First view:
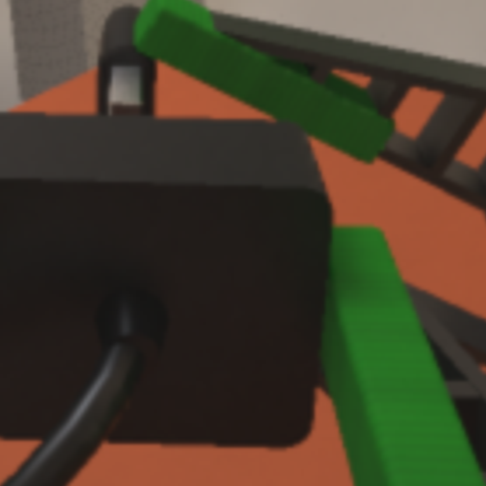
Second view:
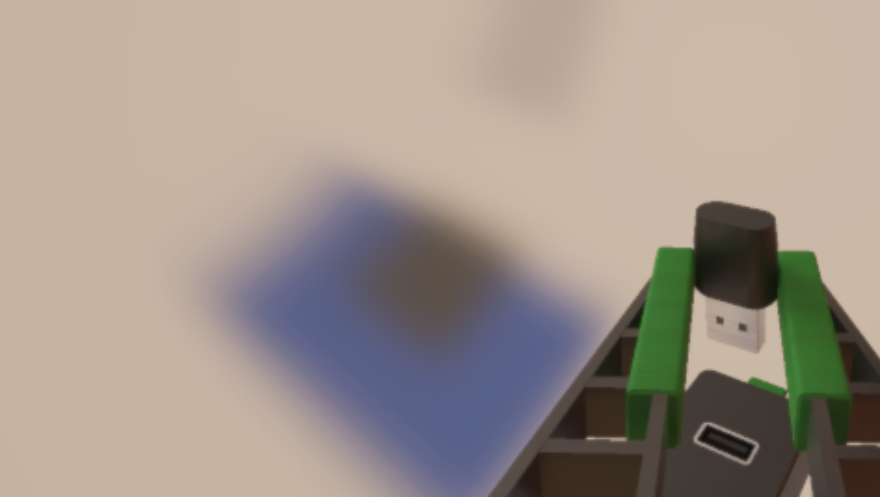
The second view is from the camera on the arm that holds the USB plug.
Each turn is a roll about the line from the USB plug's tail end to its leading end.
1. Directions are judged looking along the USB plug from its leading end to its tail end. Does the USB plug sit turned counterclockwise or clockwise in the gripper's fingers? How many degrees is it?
counterclockwise, 26°

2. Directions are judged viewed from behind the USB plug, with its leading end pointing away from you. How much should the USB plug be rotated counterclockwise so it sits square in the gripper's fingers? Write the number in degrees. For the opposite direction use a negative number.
26

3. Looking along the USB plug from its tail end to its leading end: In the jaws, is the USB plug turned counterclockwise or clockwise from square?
clockwise

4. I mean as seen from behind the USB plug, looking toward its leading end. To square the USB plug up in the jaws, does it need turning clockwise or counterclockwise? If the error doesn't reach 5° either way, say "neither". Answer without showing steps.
counterclockwise
